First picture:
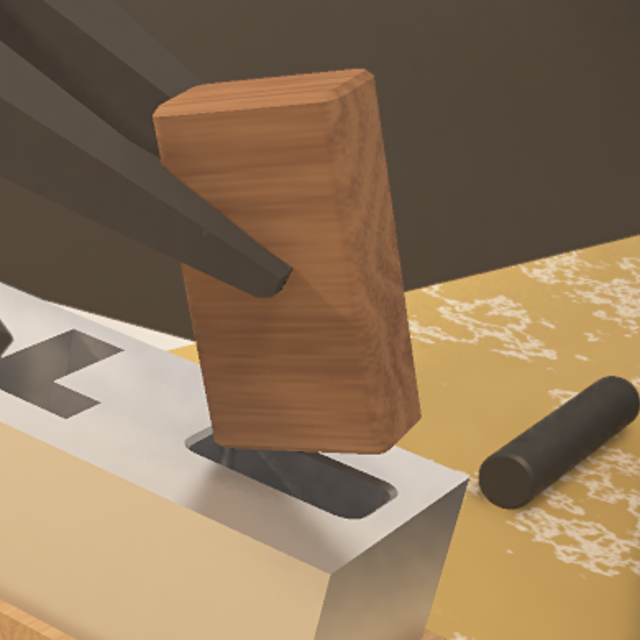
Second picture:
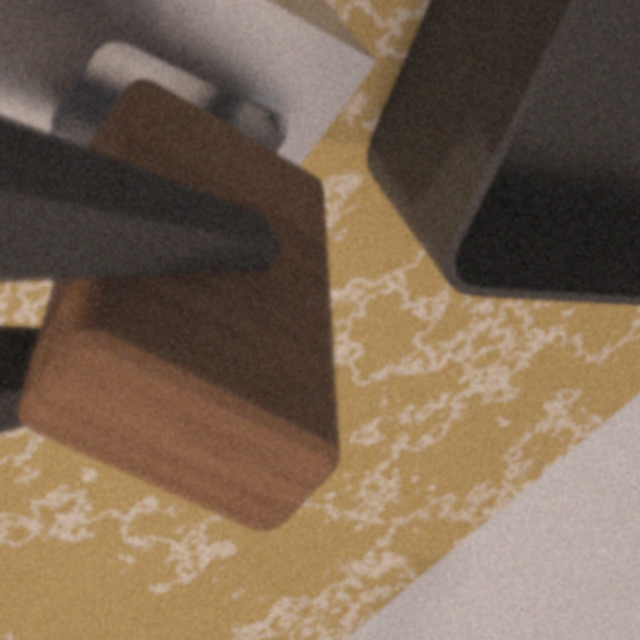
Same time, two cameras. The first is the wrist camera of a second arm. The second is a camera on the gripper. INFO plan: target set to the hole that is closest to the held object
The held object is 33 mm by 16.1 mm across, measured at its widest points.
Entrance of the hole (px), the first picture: (290,467)
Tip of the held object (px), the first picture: (317,434)
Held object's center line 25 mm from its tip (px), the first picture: (293,294)
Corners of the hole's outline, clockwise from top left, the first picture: (182,444), (232,418), (399,489), (353,520)
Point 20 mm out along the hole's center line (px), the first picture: (315,361)
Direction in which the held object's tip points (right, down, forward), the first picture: [0.22, 0.90, 0.38]
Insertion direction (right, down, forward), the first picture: [-0.12, 0.86, 0.49]
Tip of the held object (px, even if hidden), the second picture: (208,166)
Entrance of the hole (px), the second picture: (174,129)
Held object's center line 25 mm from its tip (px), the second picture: (199,263)
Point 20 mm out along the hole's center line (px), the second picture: (216,206)
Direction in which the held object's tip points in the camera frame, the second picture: [-0.03, -0.60, 0.80]
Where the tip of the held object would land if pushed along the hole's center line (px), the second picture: (192,138)
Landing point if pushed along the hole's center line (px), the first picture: (307,475)
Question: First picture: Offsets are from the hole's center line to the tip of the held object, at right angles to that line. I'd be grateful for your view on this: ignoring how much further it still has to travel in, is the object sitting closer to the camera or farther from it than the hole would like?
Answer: closer
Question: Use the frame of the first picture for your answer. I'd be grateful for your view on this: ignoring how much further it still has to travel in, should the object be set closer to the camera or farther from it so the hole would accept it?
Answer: farther
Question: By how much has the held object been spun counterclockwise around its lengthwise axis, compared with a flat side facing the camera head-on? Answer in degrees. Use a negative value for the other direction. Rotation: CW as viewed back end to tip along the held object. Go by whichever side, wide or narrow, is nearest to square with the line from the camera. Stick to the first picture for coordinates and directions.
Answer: -30.0
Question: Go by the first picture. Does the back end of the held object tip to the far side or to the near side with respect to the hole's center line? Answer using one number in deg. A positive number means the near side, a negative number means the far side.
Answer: -0.9
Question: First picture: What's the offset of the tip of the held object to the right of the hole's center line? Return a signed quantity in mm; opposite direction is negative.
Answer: 3.2
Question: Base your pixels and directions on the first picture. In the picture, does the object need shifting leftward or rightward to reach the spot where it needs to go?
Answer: It needs shifting leftward.
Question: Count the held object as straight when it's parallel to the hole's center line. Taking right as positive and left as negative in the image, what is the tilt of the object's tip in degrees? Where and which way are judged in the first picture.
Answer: 21.0°
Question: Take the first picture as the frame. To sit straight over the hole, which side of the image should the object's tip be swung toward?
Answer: Left
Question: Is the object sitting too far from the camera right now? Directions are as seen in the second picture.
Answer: Yes
